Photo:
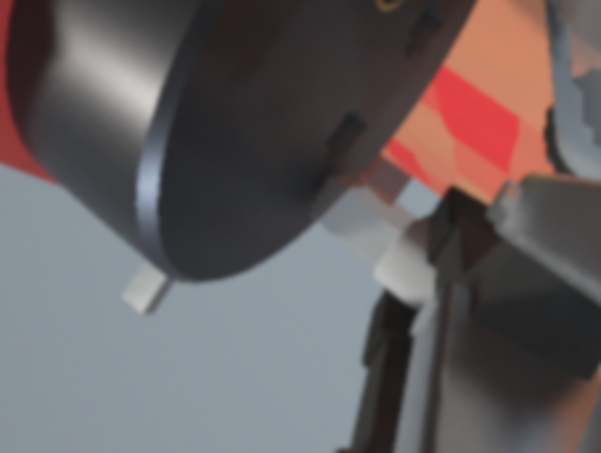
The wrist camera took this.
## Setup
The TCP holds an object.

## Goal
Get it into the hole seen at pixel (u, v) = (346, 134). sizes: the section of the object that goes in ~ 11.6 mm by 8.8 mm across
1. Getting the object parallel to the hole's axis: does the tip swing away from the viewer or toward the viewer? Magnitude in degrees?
Away, 2°
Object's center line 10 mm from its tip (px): (378,224)
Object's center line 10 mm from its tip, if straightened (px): (380,222)
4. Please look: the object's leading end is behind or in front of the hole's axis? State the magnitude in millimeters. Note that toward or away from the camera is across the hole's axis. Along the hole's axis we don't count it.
Behind, 6.4 mm
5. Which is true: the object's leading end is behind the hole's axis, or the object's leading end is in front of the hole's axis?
Behind
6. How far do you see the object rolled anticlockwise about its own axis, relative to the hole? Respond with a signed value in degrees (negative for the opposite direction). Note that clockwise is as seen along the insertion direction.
19
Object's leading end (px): (333,188)
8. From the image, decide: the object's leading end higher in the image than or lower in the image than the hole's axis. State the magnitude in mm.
Lower, 8.5 mm
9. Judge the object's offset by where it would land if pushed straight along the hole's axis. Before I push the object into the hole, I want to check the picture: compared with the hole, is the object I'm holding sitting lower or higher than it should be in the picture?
lower
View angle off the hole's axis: 71°
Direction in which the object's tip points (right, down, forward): [-0.79, -0.60, 0.10]
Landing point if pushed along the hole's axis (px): (326,183)
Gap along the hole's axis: 1.4 mm
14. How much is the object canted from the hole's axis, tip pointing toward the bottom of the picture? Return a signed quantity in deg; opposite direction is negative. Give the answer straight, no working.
-3
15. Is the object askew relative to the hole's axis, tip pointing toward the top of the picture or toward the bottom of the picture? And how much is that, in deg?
Up, 3°
